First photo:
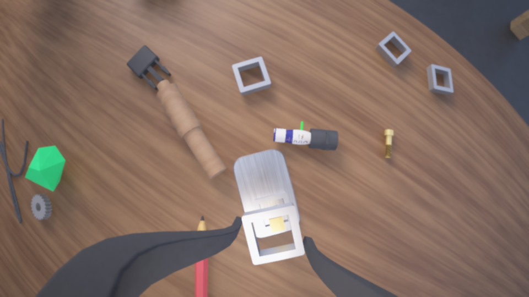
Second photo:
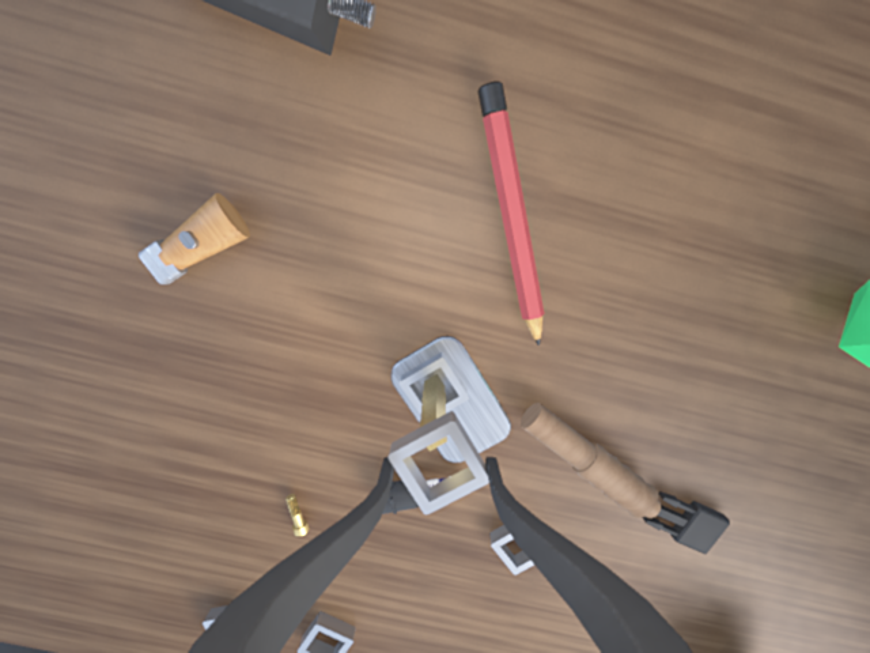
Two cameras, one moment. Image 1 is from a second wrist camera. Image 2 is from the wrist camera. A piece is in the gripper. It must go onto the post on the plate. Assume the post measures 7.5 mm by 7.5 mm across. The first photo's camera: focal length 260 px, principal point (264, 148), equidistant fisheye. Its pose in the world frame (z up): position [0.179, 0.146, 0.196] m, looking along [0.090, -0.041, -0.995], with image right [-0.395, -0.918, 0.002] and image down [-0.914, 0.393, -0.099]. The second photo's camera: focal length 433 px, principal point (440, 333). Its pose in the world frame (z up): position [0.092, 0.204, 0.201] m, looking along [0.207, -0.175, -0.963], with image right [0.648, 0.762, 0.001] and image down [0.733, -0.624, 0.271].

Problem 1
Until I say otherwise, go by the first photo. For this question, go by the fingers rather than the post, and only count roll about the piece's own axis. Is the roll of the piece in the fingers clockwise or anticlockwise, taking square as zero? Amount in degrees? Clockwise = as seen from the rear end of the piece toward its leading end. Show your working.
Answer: Across its leading end, its midline runs from (249, 235) to (298, 225)
Square in the fingers, that would run from (249, 223) to (297, 237)
So it's rolled about 30° anticlockwise
Final answer: 30° anticlockwise
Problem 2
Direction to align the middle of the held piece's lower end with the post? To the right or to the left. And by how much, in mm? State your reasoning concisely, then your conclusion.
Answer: Leading end at (273, 230), post at (277, 224)
Gap along the axis ≈ 13.1 mm
Pushed straight on, it lands at (272, 225)
Its miss has a component of 4.7 px to the left
Scale that way ≈ 1.88 px/mm
Offset = 4.7 / 1.88 = 2.5 mm
Final answer: 2.5 mm right
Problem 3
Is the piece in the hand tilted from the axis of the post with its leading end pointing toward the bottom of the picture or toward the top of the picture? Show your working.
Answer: Leading end at (273, 230)
10 mm back along its center line: (273, 236)
If it were straight, that would be at (274, 235)
The difference has a component of 1.5 px toward the bottom of the picture
At about 2.14 px/mm, that's 1.5 / 2.14 = 0.7 mm
Its rear end leans asin(0.7 / 10) = 4° that way, so its leading end points toward the top of the picture
Final answer: Up
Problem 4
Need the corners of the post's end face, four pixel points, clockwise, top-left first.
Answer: (268, 220), (282, 216), (285, 229), (272, 233)
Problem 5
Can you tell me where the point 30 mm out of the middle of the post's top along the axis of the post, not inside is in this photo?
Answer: (280, 238)
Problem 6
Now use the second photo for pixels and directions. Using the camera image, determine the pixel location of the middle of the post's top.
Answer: (432, 438)
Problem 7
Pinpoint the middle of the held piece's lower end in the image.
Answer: (439, 455)
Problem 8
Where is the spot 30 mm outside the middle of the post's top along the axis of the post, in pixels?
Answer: (431, 488)
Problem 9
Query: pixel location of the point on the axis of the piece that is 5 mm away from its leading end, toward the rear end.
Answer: (439, 462)
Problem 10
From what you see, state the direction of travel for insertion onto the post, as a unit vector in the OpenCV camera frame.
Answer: [0.00, -0.27, 0.96]
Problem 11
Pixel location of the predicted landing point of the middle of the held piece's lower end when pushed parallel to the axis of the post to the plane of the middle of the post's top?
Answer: (439, 436)
